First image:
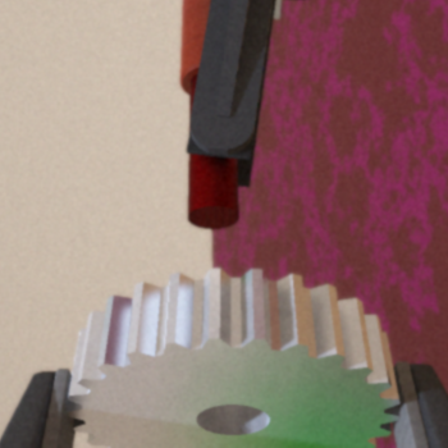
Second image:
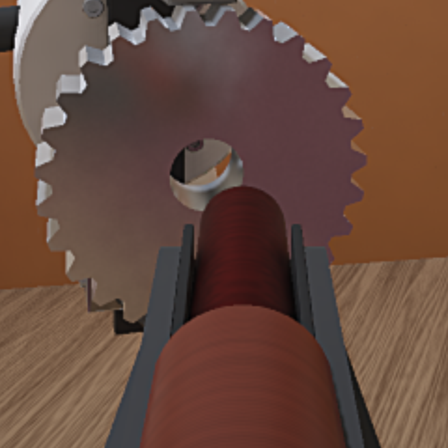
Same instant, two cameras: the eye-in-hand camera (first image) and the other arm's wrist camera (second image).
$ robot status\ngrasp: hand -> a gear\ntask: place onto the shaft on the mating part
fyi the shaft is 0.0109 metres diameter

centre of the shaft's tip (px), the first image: [213, 218]
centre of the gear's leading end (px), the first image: [232, 354]
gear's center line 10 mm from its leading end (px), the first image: [232, 414]
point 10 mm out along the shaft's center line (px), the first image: [213, 264]
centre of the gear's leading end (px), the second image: [206, 175]
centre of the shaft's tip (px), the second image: [242, 227]
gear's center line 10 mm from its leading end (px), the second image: [197, 154]
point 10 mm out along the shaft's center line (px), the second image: [242, 198]
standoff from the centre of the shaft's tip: 29 mm
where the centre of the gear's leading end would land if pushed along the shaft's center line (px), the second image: [197, 252]
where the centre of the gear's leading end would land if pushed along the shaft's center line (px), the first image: [229, 205]
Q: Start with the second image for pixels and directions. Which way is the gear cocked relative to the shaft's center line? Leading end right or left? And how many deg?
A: right, 11°
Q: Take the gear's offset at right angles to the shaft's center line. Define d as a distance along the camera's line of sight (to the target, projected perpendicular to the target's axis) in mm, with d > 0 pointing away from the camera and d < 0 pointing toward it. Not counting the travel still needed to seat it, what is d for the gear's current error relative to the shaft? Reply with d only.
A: 4
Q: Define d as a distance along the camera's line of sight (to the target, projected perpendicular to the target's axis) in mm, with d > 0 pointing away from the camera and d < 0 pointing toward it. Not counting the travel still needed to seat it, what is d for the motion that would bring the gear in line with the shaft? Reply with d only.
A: -4
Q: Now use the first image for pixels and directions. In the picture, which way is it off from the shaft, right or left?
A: right
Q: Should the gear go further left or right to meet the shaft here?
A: left
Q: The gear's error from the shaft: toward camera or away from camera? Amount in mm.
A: Toward camera, 6 mm.
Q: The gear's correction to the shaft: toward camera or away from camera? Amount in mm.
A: Away from camera, 6 mm.
